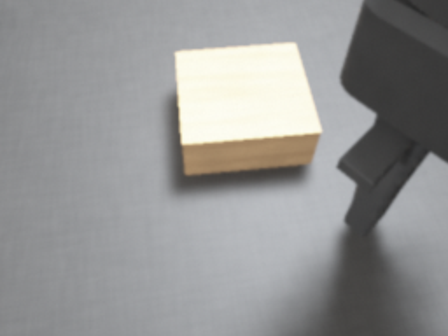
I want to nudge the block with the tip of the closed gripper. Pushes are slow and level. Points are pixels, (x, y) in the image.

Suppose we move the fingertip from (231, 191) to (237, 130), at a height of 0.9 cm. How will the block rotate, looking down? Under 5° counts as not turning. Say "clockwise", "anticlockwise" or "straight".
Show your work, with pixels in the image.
In the image, it goes mostly up.
The center of mass is at (242, 106). Projected to the push's height, it's at (241, 113).
The push's line passes through the center of mass.
Pushing up, through the center of mass, slides it with almost no turn.
Answer: straight
